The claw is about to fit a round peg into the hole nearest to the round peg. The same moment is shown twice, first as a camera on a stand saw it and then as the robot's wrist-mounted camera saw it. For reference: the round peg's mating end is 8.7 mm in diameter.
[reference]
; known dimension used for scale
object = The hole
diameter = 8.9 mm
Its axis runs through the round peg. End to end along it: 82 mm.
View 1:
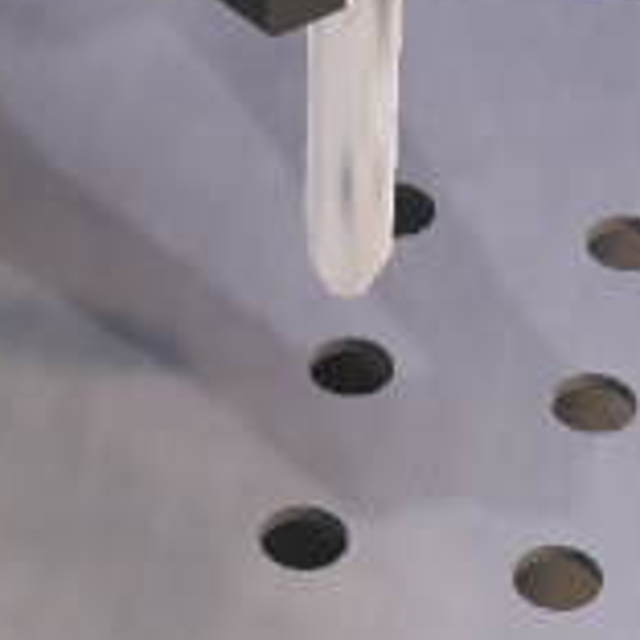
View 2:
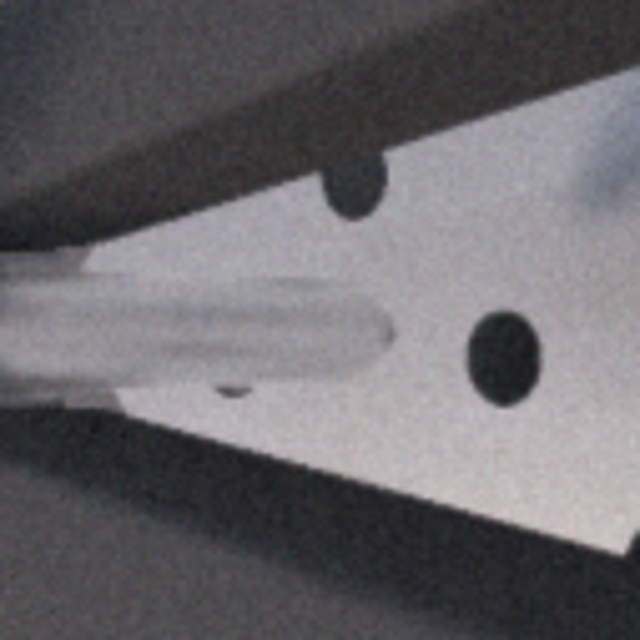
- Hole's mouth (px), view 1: (351, 366)
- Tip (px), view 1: (347, 283)
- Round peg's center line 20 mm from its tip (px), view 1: (351, 133)
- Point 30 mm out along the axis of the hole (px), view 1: (360, 144)
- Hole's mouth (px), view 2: (503, 358)
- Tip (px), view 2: (379, 330)
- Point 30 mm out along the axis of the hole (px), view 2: (285, 369)
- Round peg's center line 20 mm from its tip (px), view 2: (215, 330)
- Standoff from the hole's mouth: 14.9 mm
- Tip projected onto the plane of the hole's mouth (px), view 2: (479, 327)
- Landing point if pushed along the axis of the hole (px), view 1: (343, 392)
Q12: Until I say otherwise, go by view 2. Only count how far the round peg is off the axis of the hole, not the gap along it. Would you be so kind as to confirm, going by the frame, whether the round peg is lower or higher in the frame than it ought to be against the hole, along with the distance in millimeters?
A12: Higher, 2.9 mm
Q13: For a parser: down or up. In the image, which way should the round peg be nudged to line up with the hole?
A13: down
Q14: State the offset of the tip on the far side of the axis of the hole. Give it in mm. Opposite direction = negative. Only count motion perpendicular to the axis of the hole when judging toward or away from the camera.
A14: +2.6
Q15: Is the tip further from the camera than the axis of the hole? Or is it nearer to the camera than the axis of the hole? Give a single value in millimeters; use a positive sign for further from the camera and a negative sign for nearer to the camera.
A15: +2.6
